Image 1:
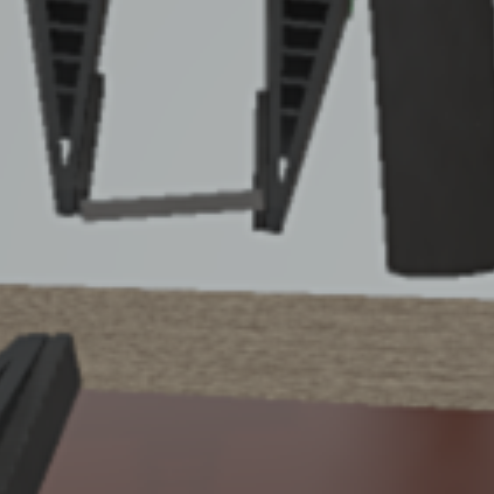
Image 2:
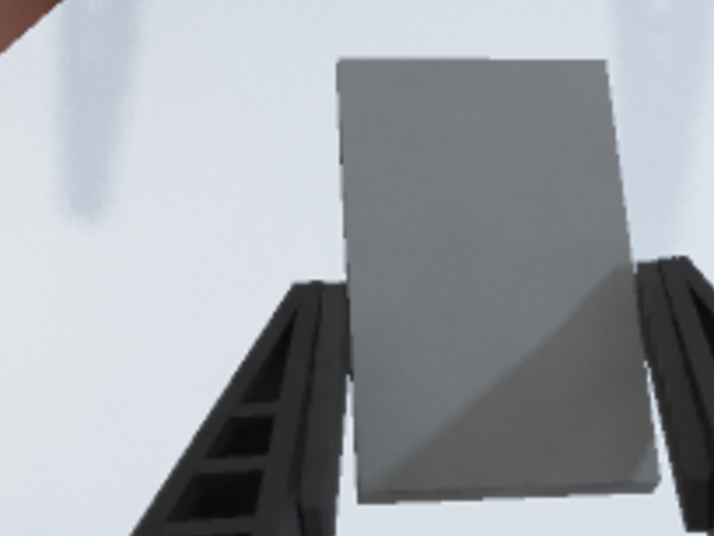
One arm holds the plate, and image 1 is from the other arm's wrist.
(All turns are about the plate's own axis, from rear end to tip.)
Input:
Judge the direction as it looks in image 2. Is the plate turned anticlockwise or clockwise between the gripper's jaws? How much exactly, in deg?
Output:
9° clockwise
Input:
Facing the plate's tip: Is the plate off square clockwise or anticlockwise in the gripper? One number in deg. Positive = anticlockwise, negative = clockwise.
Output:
9
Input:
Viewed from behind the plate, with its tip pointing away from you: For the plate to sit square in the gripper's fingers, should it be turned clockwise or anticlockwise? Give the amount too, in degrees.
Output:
9° anticlockwise
